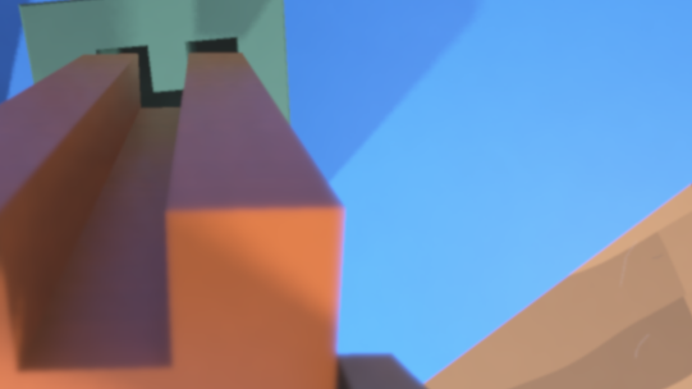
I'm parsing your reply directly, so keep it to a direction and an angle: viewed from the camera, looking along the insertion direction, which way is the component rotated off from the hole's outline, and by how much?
clockwise 5°
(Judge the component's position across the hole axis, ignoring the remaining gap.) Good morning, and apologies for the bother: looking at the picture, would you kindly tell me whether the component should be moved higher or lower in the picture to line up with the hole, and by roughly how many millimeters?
Lower, by 0.6 mm
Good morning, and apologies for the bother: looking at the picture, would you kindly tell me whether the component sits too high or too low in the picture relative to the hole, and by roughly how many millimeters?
Too high, by 0.6 mm
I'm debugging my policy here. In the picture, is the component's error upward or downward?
Upward
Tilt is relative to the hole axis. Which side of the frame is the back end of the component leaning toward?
Right
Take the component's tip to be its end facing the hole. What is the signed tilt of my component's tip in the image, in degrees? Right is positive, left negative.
-2°
